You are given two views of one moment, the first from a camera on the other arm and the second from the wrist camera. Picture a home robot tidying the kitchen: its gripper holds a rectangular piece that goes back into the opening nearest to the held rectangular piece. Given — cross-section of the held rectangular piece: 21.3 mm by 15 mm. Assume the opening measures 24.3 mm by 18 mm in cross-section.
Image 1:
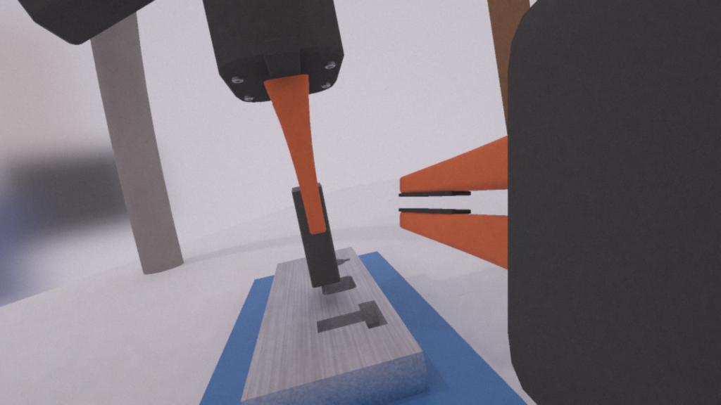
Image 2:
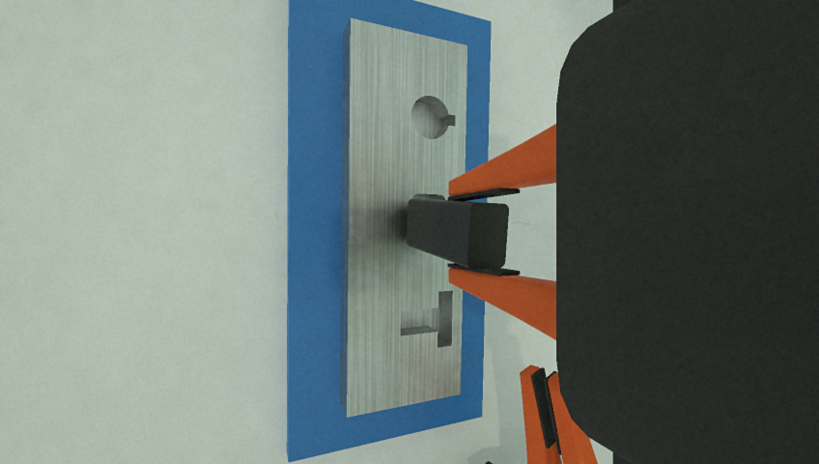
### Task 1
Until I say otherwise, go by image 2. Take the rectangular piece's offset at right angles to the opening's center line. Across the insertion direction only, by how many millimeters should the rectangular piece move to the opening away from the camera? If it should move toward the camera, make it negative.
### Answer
+6.0 mm
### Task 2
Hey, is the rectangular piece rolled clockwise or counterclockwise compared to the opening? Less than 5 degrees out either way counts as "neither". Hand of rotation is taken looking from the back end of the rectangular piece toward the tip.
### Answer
neither
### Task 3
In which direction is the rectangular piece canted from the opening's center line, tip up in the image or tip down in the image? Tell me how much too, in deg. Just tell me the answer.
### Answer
4 degrees up
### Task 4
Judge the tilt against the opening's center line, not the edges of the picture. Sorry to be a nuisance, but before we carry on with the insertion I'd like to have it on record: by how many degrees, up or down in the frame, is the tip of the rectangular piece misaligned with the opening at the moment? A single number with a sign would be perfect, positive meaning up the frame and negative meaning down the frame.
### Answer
+4°
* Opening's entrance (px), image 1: [338, 284]
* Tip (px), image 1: [325, 277]
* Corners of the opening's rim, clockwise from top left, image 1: [320, 282], [351, 274], [357, 287], [323, 296]
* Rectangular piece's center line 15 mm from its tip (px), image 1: [319, 251]
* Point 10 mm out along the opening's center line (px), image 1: [334, 267]
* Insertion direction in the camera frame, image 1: [0.19, 0.98, 0.11]
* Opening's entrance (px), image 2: [428, 220]
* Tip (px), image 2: [422, 222]
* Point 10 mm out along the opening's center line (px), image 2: [438, 220]
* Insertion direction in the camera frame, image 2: [-0.40, -0.04, 0.92]
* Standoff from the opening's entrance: 5.8 mm
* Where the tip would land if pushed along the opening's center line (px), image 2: [417, 222]
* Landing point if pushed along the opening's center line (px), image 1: [327, 288]
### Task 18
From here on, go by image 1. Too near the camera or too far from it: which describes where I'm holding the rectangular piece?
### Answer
Too near the camera.
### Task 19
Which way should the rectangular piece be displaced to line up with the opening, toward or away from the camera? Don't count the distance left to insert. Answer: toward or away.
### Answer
away
